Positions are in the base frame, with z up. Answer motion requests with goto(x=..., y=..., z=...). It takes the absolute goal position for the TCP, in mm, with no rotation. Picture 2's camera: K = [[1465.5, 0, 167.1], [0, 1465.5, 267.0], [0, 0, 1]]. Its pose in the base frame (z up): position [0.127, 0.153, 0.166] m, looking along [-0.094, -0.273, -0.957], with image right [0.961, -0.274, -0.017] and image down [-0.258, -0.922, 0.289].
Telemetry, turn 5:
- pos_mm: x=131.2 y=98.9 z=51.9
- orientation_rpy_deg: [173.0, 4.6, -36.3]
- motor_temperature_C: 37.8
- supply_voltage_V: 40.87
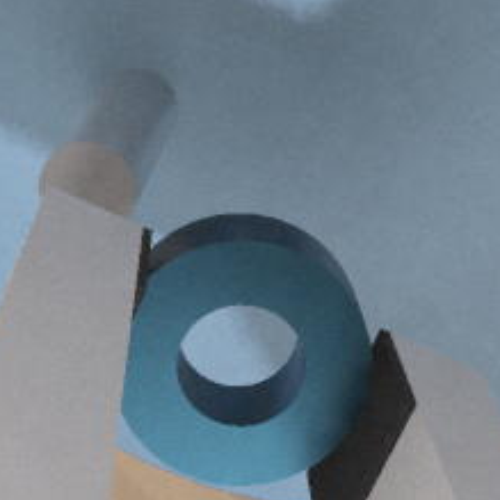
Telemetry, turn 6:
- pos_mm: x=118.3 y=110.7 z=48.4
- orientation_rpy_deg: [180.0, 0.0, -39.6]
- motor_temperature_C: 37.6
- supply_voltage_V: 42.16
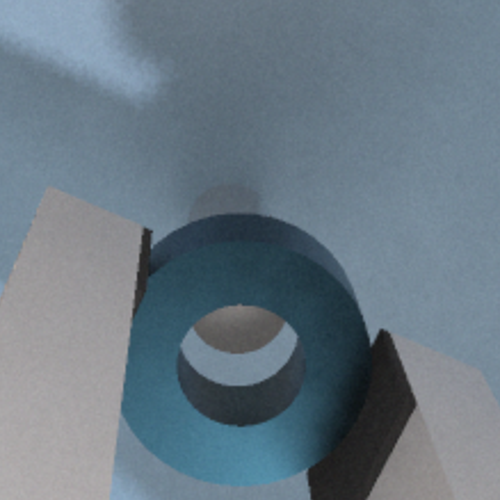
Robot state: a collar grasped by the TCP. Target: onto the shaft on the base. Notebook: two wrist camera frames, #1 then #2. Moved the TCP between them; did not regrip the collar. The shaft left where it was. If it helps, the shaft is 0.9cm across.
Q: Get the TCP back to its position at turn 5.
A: goto(x=131.2, y=98.9, z=51.9)

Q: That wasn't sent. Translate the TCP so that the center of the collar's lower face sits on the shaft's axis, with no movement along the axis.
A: goto(x=118.6, y=111.2, z=48.4)

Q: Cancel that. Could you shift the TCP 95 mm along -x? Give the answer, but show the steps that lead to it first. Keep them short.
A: Now at x=118.3 y=110.7 z=48.4
Move by x=-95.0 y=0.0 z=0.0
x: 118.3 - 95.0 = 23.3
y: 110.7 + 0.0 = 110.7
z: 48.4 + 0.0 = 48.4
So: goto(x=23.3, y=110.7, z=48.4)
